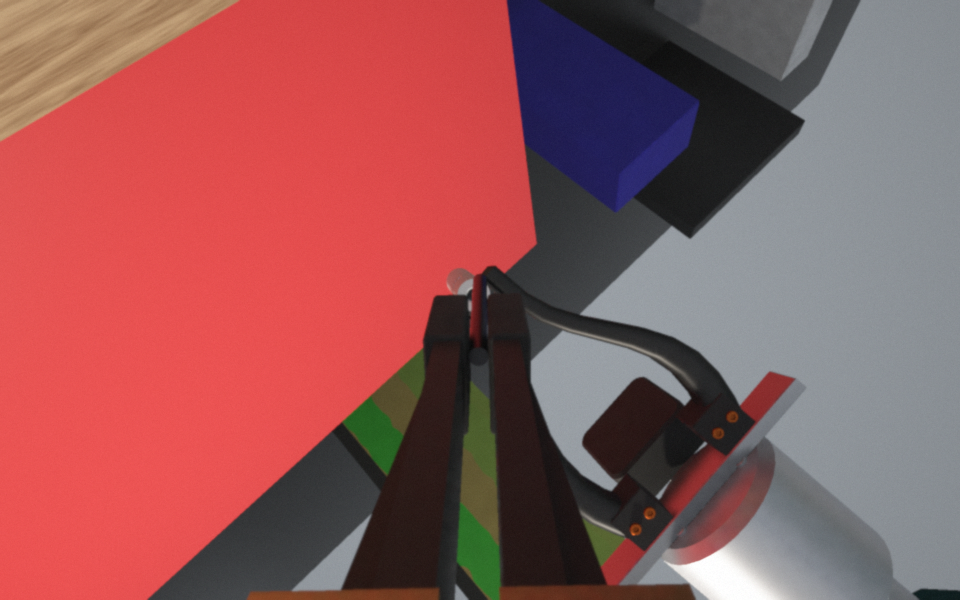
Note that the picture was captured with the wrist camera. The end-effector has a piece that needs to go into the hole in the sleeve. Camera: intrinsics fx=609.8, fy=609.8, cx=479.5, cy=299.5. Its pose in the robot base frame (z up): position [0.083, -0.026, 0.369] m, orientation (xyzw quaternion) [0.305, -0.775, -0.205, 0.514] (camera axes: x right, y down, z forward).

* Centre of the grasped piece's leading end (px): (479,280)
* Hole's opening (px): (473,295)
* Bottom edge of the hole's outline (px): (473,301)
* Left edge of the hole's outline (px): (467,295)
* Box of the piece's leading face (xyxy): [472, 273, 486, 286]
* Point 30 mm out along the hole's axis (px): (485,306)
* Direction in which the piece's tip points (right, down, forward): [0.00, -0.30, 0.95]
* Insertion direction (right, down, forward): [-0.13, -0.12, 0.98]
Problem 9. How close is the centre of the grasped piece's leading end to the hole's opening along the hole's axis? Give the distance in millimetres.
Unclear from nearly end-on: probably 11 to 33 mm. A side view would settle it.
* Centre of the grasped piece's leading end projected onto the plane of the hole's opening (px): (473,275)
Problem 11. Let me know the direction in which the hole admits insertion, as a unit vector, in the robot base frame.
[-0.84, 0.00, -0.54]
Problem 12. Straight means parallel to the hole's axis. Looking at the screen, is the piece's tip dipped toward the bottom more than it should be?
No
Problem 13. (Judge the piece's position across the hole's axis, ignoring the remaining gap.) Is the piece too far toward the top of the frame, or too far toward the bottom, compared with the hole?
Too far toward the top
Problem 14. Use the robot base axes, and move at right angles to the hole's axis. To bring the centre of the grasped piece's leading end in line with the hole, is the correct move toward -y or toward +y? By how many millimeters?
4.8 mm +y
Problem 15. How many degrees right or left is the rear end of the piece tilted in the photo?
7° left.
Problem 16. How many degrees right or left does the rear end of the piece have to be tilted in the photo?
7° right.
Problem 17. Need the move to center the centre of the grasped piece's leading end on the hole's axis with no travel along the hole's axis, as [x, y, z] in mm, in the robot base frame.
[-2.6, 4.8, 3.9]
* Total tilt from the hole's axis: 13°
